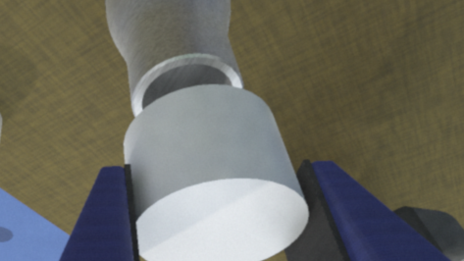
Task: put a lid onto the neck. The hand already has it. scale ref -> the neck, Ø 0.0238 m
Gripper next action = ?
It's lined up and straight, so slide it straight on.

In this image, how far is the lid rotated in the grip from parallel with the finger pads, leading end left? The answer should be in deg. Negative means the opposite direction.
0

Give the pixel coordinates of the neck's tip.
[187, 100]

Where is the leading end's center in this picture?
[197, 140]

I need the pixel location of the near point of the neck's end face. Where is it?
[178, 59]

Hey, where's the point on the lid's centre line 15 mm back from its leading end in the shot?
[211, 202]

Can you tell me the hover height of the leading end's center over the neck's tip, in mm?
12

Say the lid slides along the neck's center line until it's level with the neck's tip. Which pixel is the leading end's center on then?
[188, 100]
